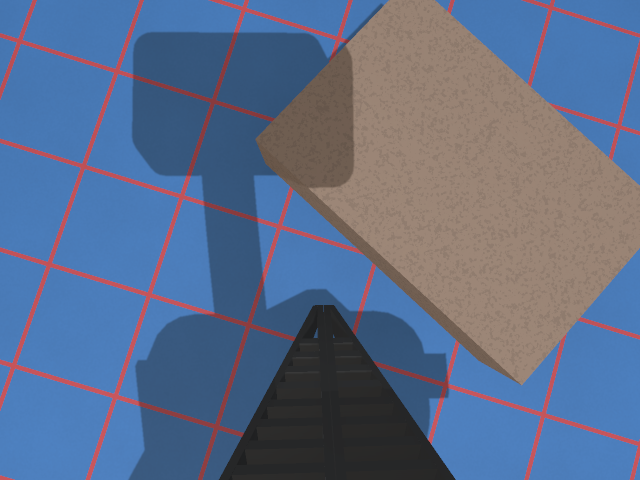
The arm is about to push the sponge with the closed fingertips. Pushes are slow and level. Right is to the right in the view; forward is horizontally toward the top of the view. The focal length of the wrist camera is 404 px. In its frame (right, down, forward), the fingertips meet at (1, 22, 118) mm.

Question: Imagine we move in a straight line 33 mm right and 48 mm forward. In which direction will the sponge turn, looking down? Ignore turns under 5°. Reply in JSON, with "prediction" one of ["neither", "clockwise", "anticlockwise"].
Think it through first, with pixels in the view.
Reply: The push goes from (323, 314) to (433, 153).
In the view, it goes mostly up.
The center of mass is at (447, 185).
The push's line passes left of the center of mass.
Pushing up, left of the center of mass, turns it clockwise.
Answer: {"prediction": "clockwise"}
